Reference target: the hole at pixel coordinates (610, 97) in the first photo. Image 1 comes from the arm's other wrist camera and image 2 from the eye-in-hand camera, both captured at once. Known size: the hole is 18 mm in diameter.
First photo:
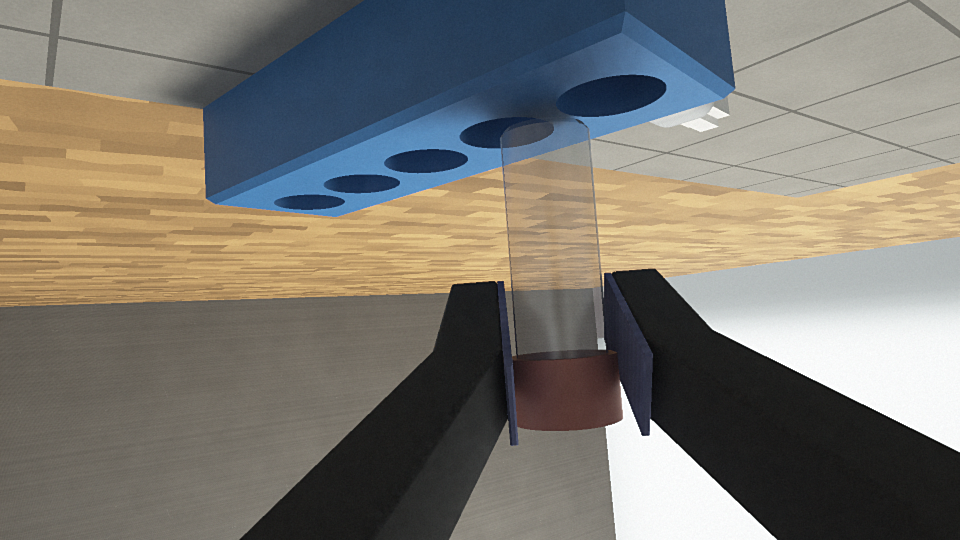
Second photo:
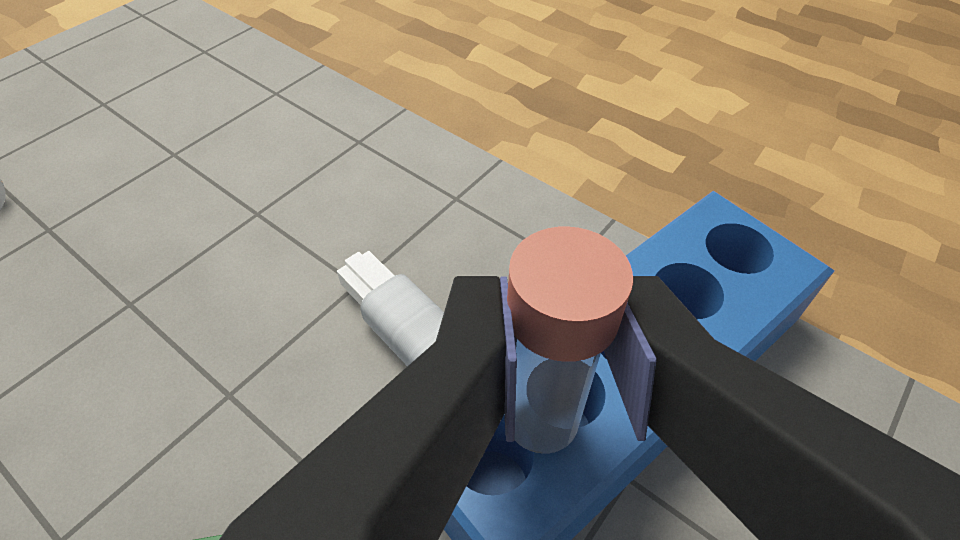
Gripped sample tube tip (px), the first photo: [544, 129]
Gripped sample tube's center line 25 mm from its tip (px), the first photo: [555, 271]
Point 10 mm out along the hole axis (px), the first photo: [616, 156]
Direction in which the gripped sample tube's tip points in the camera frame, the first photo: [-0.07, -1.00, 0.06]
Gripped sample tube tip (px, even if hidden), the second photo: [541, 420]
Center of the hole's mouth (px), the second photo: [491, 452]
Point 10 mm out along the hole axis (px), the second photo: [492, 433]
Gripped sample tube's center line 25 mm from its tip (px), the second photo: [553, 359]
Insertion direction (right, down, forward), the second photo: [-0.01, 0.62, 0.79]
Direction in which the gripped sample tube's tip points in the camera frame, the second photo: [-0.01, 0.64, 0.76]
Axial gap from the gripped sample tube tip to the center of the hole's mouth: 2.5 mm
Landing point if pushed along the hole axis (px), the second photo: [540, 425]
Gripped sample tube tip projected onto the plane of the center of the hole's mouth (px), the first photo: [542, 115]
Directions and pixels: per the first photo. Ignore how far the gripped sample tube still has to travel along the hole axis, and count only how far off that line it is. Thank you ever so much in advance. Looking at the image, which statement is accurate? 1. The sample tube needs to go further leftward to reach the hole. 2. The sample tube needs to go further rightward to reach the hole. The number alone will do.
2
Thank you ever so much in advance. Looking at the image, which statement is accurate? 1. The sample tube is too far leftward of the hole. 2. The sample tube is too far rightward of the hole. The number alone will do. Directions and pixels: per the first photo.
1
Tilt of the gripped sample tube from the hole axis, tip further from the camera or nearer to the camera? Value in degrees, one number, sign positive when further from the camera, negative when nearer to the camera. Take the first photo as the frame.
-1.9
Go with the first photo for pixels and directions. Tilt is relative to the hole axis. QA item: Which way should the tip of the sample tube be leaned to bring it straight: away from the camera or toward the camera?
The tip should be leaned 1.9° away from the camera.
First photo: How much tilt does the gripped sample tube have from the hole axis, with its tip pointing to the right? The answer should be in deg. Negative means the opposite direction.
+0.6
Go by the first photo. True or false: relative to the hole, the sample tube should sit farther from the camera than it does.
False
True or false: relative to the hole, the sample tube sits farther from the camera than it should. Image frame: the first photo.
True
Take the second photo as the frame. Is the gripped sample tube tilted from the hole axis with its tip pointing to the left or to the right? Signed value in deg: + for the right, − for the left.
0.0
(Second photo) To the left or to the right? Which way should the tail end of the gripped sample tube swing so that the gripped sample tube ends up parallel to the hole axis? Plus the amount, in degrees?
0.0°
